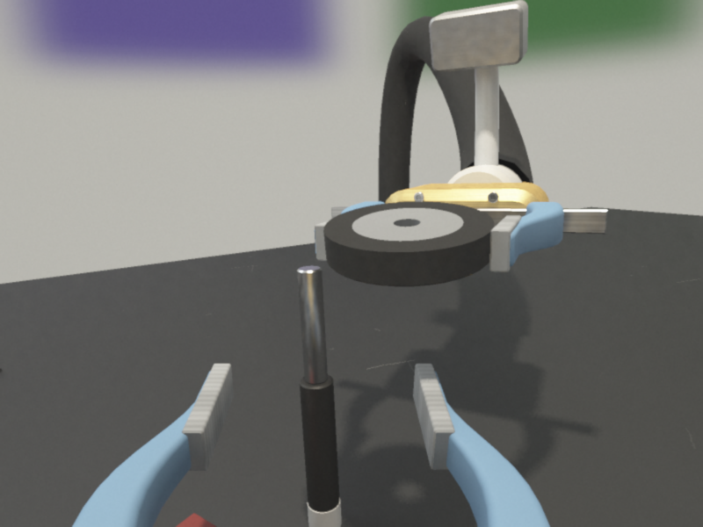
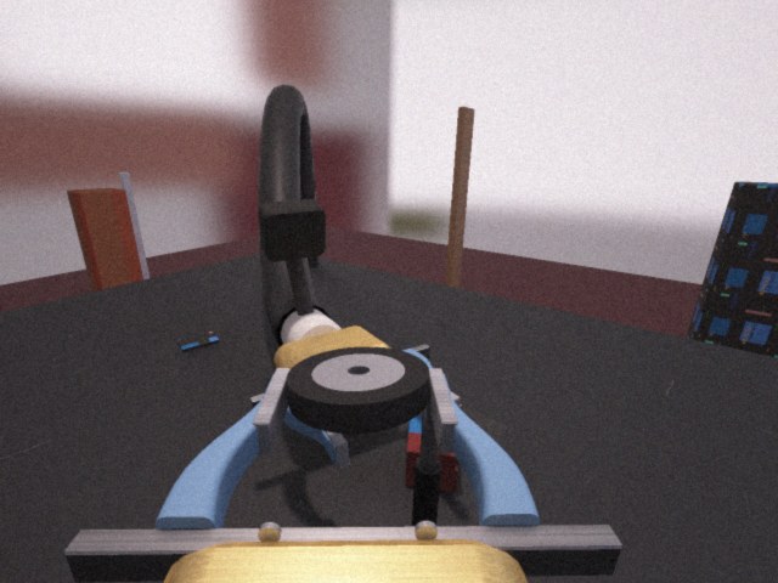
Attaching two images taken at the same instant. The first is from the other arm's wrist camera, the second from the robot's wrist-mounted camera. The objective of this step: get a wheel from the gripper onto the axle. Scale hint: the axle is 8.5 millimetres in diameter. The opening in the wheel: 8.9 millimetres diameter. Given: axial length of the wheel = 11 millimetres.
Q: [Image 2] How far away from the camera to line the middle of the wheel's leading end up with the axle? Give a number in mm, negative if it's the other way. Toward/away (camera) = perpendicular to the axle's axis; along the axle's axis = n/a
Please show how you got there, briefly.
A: Image 2: lower end at (359, 396), axle at (433, 387)
Image 1: lower end at (407, 253), axle at (309, 268)
Let g be the gap along the axis, d the offset away from image 2's camera, and s the offset to the right in image 2
s ≈ -30.5 mm
In image 2 it looks -6.3 mm out along the axis: 0.83 g + 0.55 d + 0.06 s = -6.3
In image 1 it looks 2.9 mm out along the axis: 0.97 g - 0.18 d + 0.13 s = 2.9
Solving: g = 4.4 mm, d = -14.7 mm
Answer: 14.7
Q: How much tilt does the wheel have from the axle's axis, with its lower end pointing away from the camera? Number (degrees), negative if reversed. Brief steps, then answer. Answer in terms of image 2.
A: If it were straight, the wheel would be seen about 55° from end-on
It's seen about 64° from end-on
Its upper end leans 64 - 55 = 9° further from the camera, so its lower end points nearer to the camera
Answer: -9
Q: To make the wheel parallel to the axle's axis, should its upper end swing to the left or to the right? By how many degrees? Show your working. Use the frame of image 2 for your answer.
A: Lower end at (359, 396)
10 mm back along its center line: (358, 372)
If it were straight, that would be at (359, 374)
The difference has a component of 1.3 px to the left
At about 2.55 px/mm, that's 1.3 / 2.55 = 0.5 mm
Its upper end leans asin(0.5 / 10) = 3° that way, so its lower end points to the right
Answer: 3° right
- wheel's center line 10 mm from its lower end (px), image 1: (407, 225)
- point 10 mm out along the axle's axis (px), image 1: (307, 239)
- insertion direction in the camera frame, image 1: [0.04, 0.97, 0.22]
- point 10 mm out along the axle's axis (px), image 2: (435, 367)
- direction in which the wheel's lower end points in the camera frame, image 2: [0.03, 0.98, 0.18]
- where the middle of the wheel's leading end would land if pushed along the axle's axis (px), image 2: (359, 405)
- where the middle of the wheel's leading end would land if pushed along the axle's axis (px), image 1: (408, 266)
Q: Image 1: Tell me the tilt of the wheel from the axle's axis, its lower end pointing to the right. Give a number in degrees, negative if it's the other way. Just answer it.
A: 2
